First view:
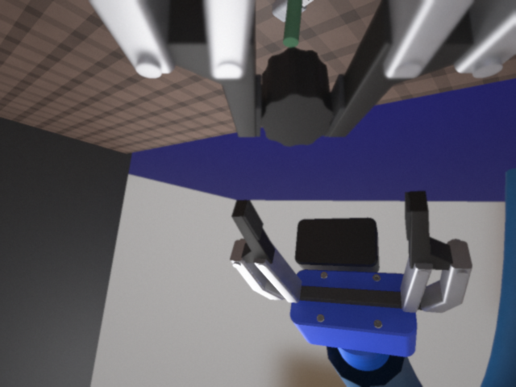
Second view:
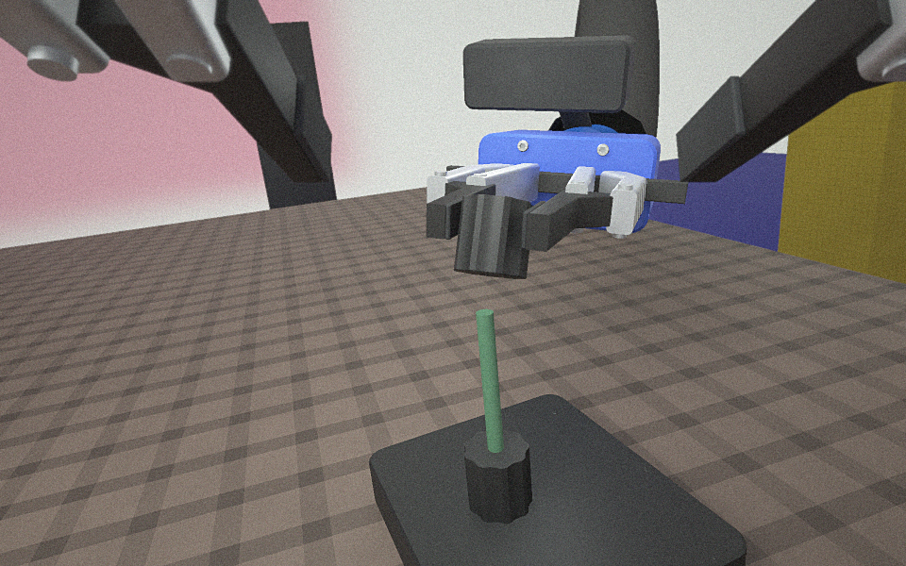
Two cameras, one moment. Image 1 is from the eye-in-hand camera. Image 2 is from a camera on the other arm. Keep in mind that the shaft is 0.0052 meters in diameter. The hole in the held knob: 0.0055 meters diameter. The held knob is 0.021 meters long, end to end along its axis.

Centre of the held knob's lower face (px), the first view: (294, 76)
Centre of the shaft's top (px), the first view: (290, 42)
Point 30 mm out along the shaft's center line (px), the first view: (281, 129)
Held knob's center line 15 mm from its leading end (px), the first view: (295, 108)
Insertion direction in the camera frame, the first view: [0.11, -0.98, 0.15]
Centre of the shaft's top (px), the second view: (484, 312)
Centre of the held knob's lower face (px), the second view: (489, 274)
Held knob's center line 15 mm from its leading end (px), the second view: (495, 222)
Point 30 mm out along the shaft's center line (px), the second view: (476, 211)
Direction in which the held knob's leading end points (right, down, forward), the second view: [-0.12, 0.99, -0.04]
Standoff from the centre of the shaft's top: 12 mm
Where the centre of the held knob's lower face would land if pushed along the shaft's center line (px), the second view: (492, 312)
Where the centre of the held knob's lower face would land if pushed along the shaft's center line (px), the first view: (297, 43)

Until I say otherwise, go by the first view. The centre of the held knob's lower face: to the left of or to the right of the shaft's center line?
Right

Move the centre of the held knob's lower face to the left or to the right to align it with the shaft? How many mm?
2 mm left

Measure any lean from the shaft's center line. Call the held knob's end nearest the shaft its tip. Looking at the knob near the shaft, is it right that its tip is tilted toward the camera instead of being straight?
No

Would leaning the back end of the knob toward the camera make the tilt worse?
Yes

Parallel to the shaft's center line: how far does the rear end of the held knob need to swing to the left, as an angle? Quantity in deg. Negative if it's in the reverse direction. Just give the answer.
5.0

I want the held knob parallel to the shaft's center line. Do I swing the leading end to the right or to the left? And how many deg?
5.0° right
